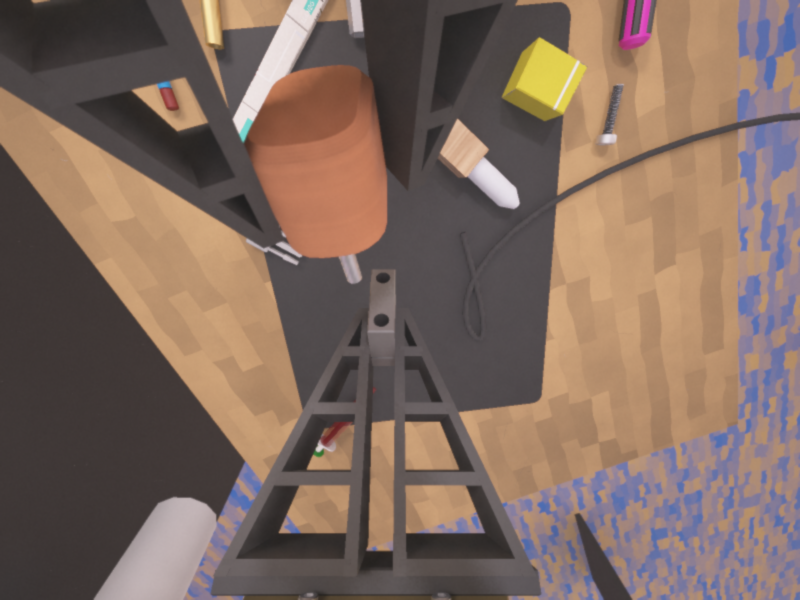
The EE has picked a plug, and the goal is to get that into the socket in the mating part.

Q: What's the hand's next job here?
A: Swing the plug's rear end 6° right, pivoting on its leading end. Shift the plug 6.8 mm right and 2.4 mm closer to the camera. Then guide it straight in.
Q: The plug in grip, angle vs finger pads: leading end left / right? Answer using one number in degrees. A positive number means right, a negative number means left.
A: 3
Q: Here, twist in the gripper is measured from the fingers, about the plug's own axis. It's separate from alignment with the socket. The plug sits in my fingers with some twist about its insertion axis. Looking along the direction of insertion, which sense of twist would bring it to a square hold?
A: Counterclockwise
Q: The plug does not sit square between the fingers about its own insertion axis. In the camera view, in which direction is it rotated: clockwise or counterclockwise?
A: Clockwise
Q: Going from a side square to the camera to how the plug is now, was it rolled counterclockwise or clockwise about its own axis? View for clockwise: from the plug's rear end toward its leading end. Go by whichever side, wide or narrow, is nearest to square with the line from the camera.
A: clockwise
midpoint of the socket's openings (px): (382,298)
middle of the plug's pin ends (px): (356,255)
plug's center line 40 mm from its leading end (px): (317,123)
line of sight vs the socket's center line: 37°
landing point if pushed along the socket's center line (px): (362,294)
